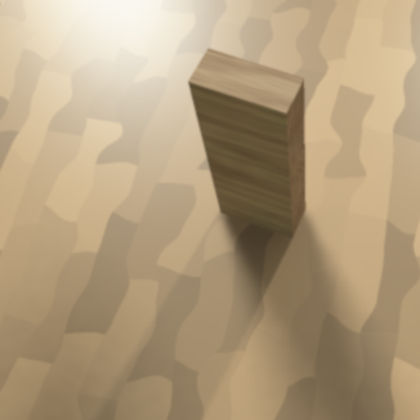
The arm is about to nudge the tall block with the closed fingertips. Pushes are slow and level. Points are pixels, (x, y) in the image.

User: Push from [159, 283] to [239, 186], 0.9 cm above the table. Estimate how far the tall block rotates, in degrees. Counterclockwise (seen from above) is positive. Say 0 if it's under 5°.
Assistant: -59
